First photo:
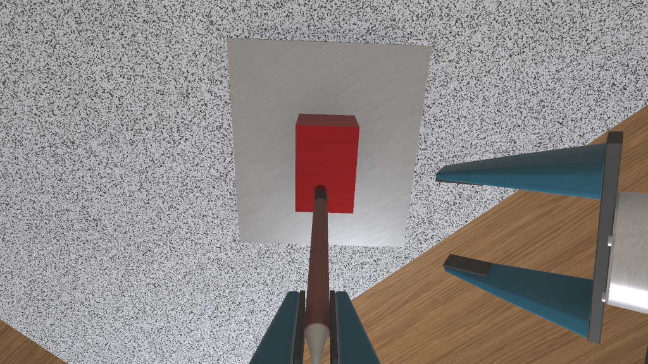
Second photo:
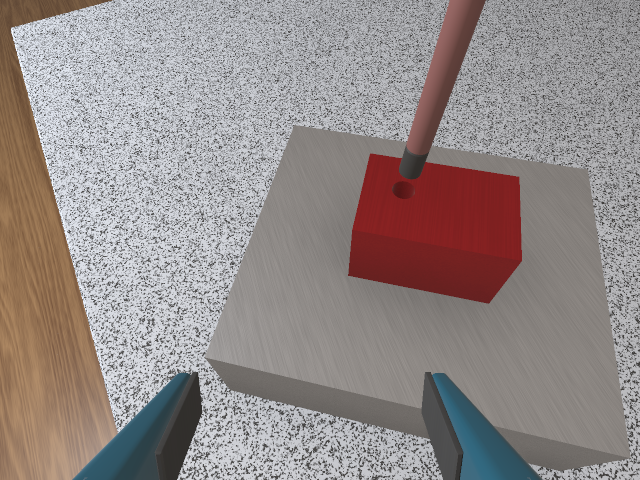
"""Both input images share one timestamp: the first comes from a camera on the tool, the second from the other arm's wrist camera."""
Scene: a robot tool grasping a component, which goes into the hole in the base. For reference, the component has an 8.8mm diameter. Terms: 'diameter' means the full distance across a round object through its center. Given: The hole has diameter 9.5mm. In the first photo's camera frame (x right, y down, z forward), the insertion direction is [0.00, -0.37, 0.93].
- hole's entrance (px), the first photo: (320, 190)
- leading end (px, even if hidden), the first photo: (320, 196)
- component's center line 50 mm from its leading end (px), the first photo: (319, 230)
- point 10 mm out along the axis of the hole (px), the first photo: (320, 196)
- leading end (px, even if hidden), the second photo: (409, 172)
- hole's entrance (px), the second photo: (403, 189)
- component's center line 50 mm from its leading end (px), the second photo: (448, 56)
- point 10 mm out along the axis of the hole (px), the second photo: (407, 173)
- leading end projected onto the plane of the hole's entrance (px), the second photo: (405, 190)
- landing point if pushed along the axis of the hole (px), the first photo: (320, 190)

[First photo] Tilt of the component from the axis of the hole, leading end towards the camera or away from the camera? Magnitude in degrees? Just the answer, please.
away, 3.6 degrees

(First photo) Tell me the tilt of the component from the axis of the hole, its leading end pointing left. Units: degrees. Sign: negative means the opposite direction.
-0.3
